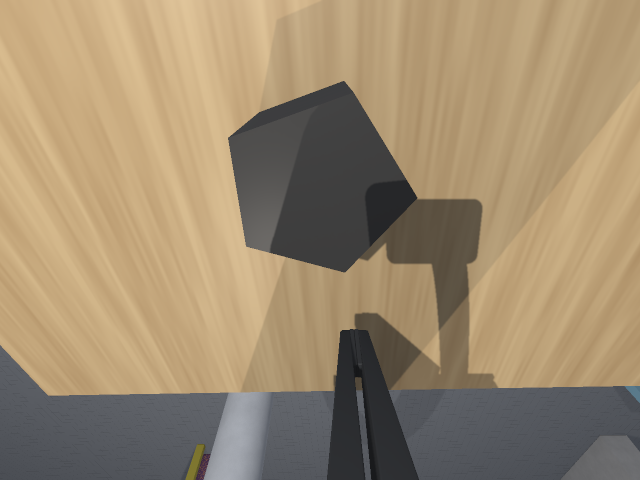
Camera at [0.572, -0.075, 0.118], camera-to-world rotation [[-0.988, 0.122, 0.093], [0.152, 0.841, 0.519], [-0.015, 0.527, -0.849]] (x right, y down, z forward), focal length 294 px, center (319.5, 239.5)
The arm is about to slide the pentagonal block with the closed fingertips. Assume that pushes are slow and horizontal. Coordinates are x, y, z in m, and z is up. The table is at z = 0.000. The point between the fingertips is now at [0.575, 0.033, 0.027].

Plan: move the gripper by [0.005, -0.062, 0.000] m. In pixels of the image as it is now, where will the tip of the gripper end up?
[322, 217]

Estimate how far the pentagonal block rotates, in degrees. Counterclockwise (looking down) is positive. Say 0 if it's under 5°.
0

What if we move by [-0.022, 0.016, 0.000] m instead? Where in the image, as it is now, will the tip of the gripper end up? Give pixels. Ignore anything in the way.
[402, 353]

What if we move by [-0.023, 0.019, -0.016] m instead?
[396, 330]

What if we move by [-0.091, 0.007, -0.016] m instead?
[539, 301]

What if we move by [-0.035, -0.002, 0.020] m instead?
[447, 365]
